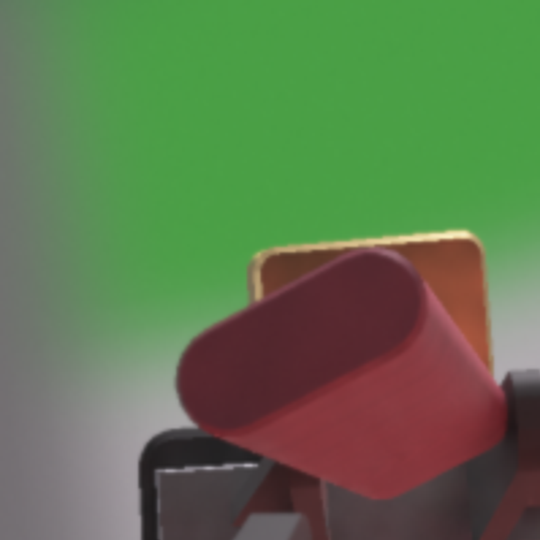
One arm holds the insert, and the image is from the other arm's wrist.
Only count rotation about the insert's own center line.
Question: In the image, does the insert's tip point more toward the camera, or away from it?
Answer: Toward
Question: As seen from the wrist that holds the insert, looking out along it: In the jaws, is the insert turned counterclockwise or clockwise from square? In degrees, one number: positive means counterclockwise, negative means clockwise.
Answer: -22
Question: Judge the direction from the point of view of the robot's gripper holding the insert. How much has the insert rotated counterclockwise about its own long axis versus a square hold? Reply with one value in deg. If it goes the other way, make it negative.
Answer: -22
